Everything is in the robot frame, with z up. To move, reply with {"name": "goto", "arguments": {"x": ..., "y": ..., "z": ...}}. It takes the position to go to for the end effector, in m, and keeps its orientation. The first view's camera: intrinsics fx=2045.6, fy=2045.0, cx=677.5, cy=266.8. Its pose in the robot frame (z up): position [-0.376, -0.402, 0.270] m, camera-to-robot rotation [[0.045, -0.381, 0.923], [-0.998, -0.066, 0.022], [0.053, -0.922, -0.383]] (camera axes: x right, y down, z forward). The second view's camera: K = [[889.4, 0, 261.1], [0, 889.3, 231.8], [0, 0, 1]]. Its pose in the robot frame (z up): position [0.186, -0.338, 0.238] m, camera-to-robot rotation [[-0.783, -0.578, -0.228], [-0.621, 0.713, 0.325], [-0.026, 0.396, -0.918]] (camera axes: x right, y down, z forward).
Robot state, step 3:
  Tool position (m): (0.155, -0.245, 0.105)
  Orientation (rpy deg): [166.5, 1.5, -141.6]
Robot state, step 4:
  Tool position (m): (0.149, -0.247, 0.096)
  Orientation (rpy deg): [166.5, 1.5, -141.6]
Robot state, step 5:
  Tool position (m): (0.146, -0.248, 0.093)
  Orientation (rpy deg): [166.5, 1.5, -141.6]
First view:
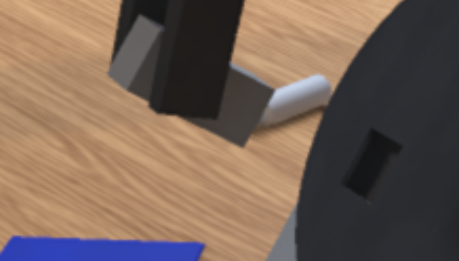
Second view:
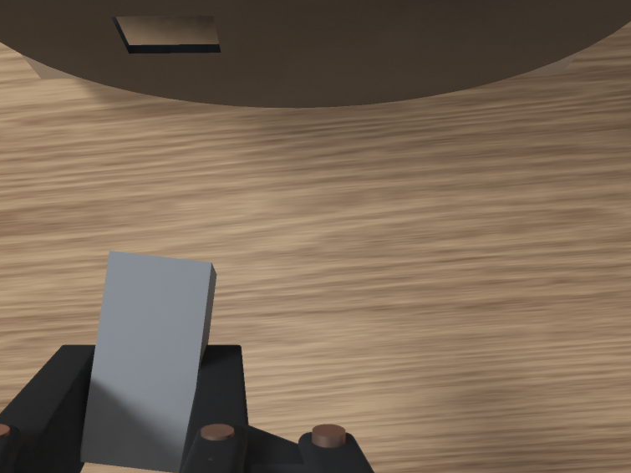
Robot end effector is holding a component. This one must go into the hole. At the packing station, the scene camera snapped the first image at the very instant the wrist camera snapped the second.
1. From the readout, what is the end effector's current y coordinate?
-0.248
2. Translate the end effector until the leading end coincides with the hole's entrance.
{"name": "goto", "arguments": {"x": 0.170, "y": -0.278, "z": 0.070}}
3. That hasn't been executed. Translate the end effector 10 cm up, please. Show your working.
Now at (0.146, -0.248, 0.093)
Move by (0.000, 0.000, 0.100)
x: 0.146 + 0.000 = 0.146
y: -0.248 + 0.000 = -0.248
z: 0.093 + 0.100 = 0.193
Answer: {"name": "goto", "arguments": {"x": 0.146, "y": -0.248, "z": 0.193}}
